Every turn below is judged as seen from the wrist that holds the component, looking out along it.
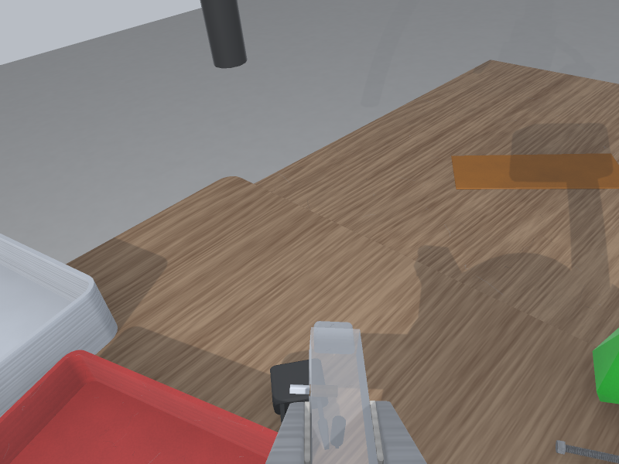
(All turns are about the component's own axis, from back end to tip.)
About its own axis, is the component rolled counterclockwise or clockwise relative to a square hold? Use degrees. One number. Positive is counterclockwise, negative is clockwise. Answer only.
-5
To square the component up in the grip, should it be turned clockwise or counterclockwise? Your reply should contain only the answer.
Counterclockwise
